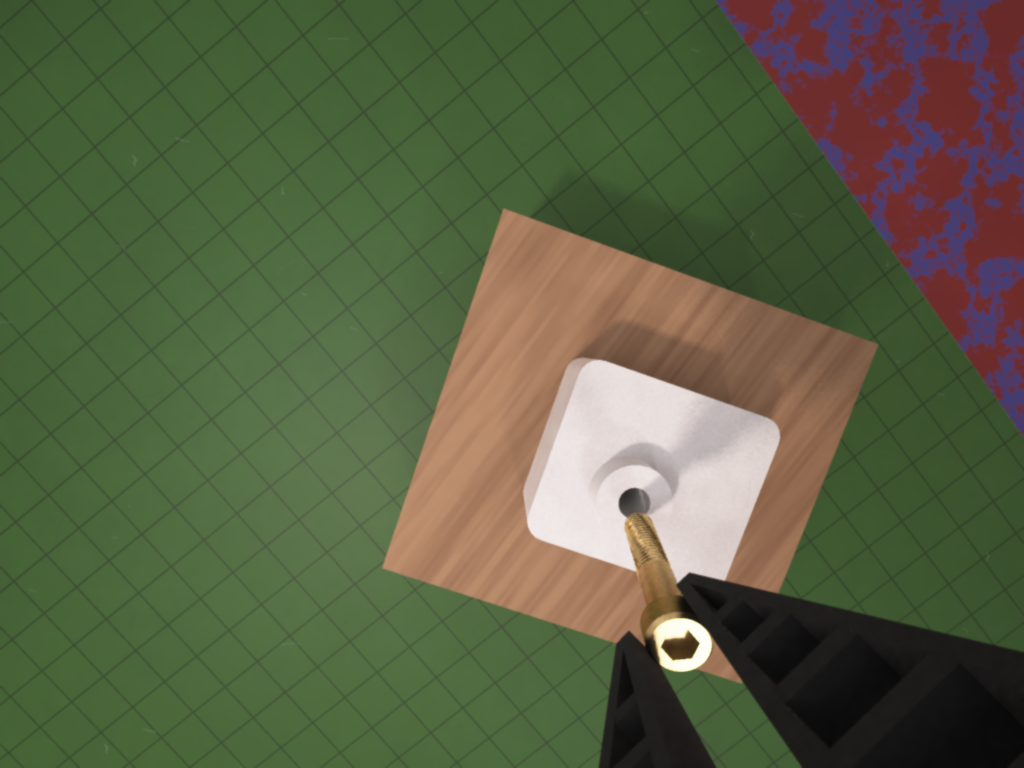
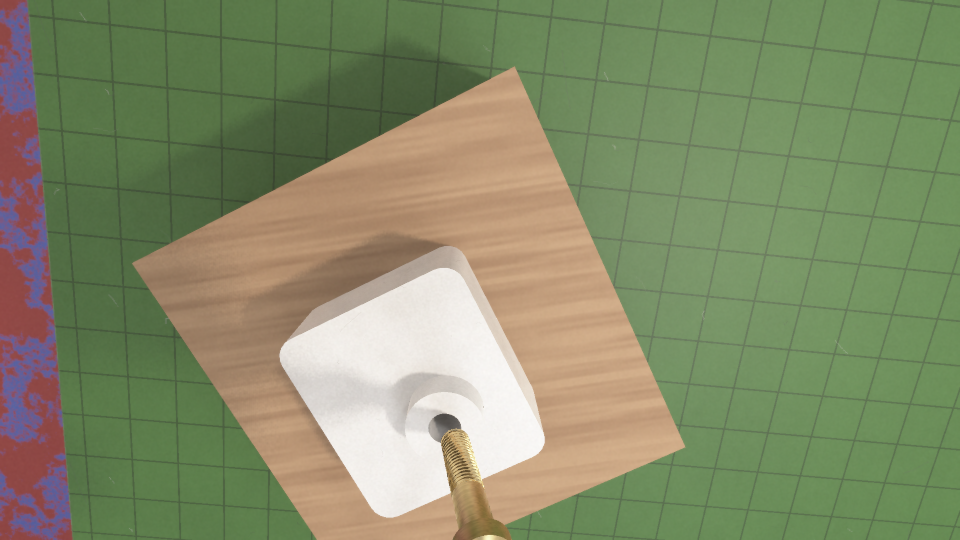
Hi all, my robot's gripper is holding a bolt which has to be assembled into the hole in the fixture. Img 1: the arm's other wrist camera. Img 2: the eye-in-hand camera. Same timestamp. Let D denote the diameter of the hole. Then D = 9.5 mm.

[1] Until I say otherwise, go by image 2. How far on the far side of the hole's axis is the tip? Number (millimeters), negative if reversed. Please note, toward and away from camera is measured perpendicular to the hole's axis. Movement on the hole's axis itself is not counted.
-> -1.5
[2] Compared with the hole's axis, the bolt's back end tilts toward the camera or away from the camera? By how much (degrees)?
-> toward, 1°
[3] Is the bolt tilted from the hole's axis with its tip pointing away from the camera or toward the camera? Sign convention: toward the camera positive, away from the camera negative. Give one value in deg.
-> -1
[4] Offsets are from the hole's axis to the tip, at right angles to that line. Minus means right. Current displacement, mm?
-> -3.0 mm
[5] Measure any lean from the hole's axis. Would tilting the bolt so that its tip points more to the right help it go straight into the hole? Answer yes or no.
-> yes
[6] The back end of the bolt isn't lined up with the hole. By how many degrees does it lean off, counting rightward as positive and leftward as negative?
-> +9°
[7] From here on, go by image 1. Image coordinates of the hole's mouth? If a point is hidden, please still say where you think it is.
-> (634, 503)
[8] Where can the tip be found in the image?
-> (638, 525)
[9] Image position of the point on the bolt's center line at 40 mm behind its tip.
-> (673, 625)
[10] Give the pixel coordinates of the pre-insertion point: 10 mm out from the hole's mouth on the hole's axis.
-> (644, 515)
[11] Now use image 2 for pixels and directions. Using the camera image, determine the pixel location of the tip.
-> (455, 441)
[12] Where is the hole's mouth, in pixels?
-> (444, 428)
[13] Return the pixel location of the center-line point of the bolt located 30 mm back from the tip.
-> (473, 514)
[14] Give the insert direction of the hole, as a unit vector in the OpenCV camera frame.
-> [-0.02, -0.25, 0.97]
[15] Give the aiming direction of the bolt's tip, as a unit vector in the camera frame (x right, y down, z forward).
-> [-0.18, -0.24, 0.95]
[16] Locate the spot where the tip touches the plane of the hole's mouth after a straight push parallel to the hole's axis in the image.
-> (455, 424)
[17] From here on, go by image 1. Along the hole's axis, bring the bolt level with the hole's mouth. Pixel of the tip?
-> (629, 514)
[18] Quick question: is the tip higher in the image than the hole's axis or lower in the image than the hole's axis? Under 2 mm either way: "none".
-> lower
